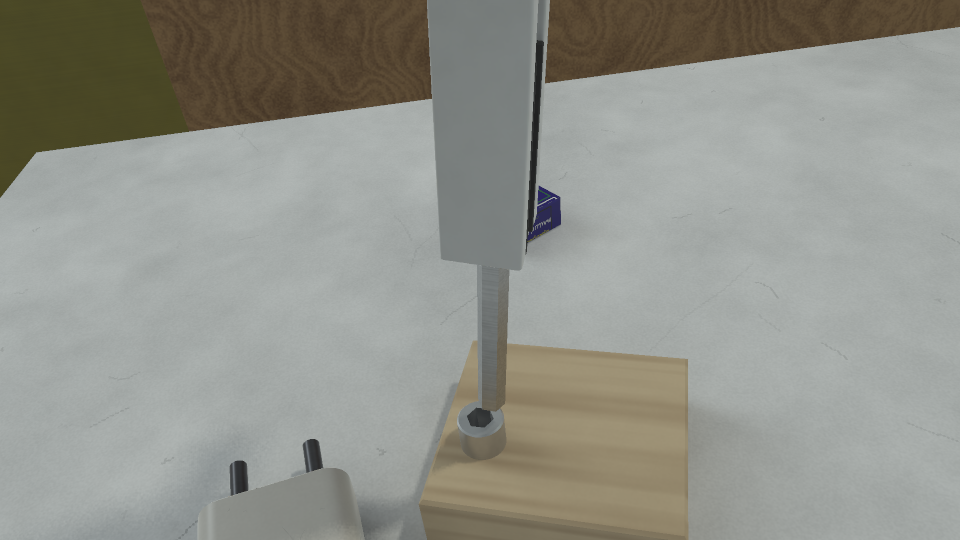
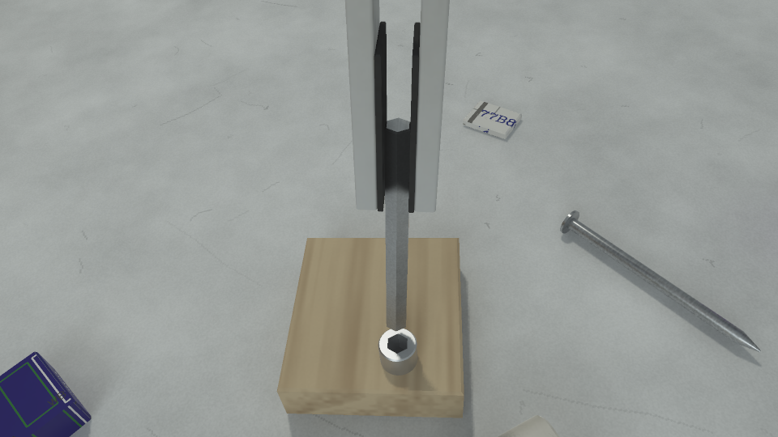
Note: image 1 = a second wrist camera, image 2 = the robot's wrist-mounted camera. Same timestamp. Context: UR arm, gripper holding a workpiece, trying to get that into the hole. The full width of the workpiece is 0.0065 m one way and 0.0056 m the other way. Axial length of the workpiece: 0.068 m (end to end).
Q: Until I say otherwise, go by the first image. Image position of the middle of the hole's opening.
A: [480, 417]
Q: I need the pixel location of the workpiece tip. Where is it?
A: [491, 402]
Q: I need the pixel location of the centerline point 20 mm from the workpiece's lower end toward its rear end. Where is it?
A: [492, 344]
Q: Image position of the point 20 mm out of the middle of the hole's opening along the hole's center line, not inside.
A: [472, 357]
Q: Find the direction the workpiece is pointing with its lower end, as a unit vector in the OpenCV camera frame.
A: [0.00, 0.75, 0.67]
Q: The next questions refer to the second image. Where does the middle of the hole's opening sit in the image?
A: [397, 343]
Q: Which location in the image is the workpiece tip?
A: [396, 323]
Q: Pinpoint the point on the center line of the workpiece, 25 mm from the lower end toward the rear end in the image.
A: [396, 263]
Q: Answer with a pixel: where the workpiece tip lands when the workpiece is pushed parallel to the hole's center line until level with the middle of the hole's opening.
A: [397, 333]
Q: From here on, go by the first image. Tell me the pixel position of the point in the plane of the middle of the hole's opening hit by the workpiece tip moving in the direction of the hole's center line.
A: [493, 418]
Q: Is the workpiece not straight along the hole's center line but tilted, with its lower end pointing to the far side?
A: yes
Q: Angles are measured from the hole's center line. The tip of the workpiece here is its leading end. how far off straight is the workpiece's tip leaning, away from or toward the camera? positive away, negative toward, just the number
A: +5°
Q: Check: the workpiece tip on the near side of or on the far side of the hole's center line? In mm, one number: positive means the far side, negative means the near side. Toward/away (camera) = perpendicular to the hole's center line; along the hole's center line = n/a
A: -1
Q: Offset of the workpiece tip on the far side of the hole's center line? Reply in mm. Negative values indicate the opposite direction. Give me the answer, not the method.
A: -1
